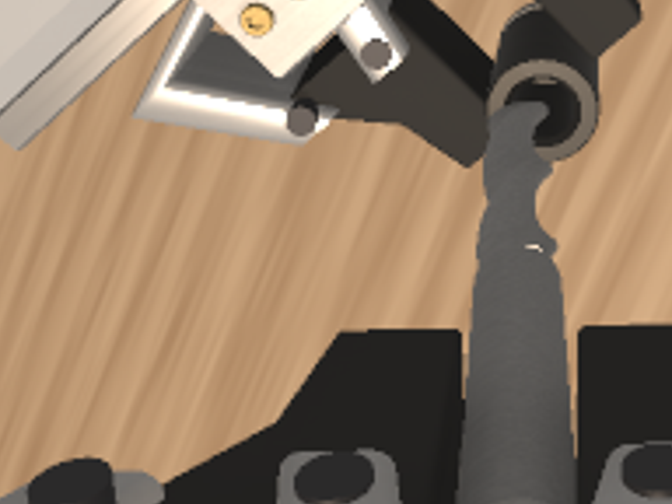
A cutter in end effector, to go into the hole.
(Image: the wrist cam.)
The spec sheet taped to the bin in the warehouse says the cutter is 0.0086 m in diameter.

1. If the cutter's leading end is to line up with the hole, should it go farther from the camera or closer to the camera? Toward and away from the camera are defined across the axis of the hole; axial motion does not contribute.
closer
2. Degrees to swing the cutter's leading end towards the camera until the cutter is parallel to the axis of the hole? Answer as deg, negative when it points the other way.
3.1
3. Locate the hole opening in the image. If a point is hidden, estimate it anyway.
(542, 111)
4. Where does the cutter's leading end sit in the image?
(518, 115)
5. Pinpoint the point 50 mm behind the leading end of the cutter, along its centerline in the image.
(517, 284)
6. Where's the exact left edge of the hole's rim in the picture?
(510, 108)
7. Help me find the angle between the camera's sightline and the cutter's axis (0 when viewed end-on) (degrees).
19.2 deg
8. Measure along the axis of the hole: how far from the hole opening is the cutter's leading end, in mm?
0 mm
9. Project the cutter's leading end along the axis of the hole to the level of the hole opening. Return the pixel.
(518, 114)
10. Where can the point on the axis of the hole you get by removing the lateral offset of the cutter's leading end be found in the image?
(542, 112)
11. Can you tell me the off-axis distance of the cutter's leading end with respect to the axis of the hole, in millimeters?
3 mm
